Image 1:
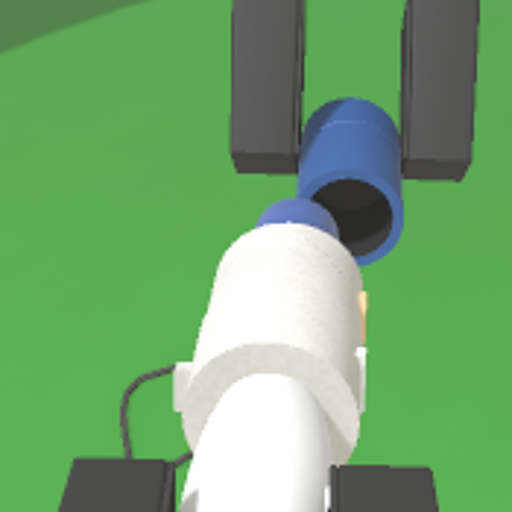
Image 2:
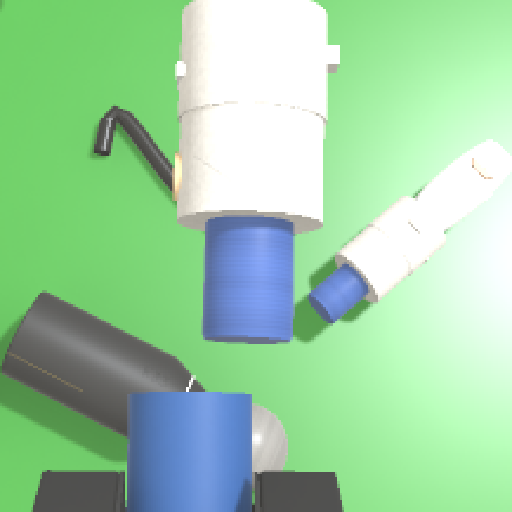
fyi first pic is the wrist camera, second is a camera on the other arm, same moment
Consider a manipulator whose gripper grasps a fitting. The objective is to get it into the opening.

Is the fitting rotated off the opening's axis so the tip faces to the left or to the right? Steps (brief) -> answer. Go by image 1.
Tip at (296, 234)
50 mm back along its center line: (265, 457)
If it were straight, that would be at (278, 458)
The difference has a component of 13.7 px to the left
At about 9.38 px/mm, that's 13.7 / 9.38 = 1.5 mm
Its tail end leans asin(1.5 / 50) = 2° that way, so its tip points to the right
Final answer: Right
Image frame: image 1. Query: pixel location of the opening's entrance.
(349, 218)
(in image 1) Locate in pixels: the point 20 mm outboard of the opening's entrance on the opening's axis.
(347, 291)
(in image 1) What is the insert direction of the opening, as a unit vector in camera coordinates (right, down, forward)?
[0.04, -0.31, 0.95]
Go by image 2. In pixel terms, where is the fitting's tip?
(247, 340)
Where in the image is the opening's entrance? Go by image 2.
(190, 394)
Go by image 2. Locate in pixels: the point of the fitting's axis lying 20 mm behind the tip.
(250, 184)
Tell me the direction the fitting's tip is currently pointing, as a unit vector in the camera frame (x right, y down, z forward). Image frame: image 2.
[-0.03, 0.96, -0.29]
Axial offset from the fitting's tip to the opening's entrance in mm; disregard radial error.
6.6 mm
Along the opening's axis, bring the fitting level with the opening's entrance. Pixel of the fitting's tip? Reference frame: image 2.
(247, 394)
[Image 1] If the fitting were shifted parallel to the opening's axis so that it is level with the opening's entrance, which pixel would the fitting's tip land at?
(298, 212)
